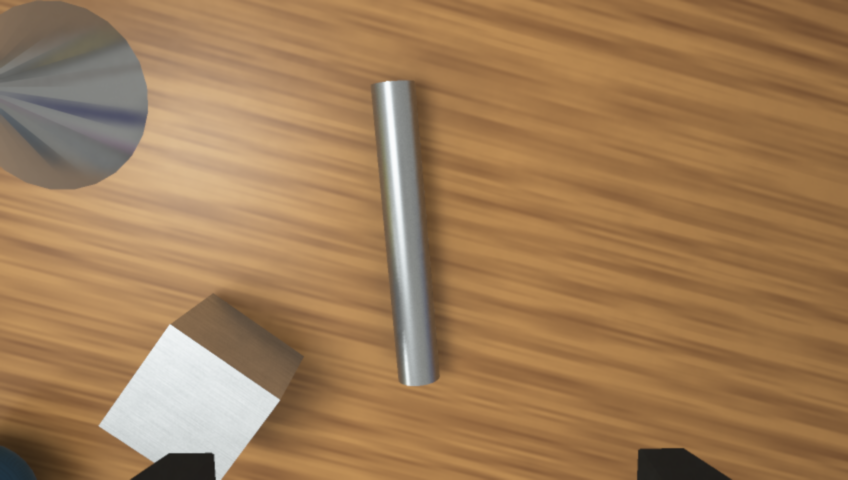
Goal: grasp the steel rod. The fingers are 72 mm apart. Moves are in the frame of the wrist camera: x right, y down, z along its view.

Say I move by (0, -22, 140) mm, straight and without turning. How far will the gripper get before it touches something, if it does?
All the way

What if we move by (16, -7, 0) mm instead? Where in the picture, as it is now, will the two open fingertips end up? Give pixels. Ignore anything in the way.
(306, 431) and (728, 427)
